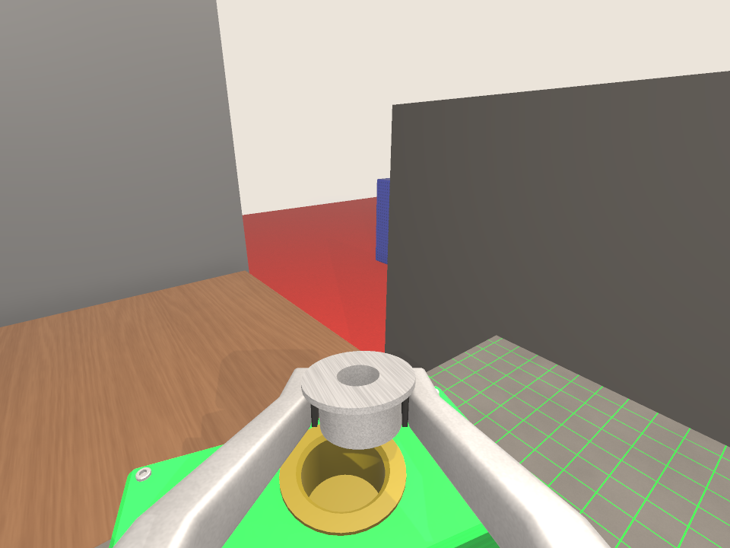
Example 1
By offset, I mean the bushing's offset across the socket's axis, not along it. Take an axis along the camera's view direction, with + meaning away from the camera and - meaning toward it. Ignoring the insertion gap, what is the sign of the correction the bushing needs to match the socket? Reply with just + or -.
-
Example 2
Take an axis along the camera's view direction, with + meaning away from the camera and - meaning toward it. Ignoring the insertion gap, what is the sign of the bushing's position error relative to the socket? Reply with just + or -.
+
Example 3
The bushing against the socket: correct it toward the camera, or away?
toward the camera
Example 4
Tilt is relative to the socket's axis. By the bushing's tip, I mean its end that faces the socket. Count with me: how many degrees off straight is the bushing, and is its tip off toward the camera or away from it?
10 degrees, toward the camera.
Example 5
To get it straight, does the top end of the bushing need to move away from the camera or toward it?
Toward
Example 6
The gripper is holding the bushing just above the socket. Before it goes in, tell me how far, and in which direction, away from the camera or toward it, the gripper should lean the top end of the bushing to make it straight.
10 degrees, toward the camera
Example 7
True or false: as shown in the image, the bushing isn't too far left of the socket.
True
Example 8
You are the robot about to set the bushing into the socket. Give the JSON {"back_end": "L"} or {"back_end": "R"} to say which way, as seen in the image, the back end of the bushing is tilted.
{"back_end": "L"}
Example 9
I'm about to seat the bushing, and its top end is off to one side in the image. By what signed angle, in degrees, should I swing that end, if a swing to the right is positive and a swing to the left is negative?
3°
